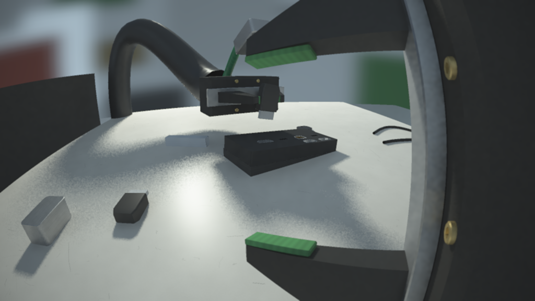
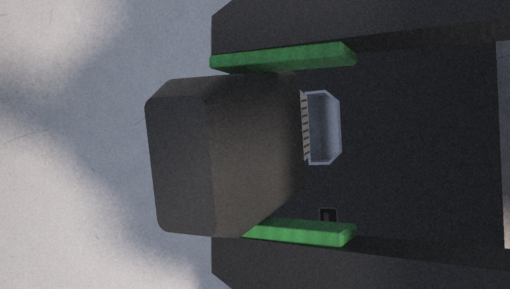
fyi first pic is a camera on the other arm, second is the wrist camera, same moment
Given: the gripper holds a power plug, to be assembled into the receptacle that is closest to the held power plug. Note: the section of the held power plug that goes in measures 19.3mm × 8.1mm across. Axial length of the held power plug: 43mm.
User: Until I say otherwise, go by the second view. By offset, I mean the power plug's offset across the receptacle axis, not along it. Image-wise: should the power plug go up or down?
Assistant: Down
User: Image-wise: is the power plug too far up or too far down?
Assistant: Too far up
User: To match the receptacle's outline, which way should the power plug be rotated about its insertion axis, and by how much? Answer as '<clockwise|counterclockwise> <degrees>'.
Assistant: counterclockwise 2
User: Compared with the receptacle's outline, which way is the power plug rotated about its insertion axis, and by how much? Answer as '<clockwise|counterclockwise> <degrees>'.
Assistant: clockwise 2
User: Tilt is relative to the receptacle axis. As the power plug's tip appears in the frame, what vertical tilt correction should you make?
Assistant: Tip tilted down
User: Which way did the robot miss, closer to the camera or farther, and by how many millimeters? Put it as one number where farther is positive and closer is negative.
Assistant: -1.8 mm
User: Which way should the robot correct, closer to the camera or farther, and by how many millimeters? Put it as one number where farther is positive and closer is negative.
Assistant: +1.8 mm
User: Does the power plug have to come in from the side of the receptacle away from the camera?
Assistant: No
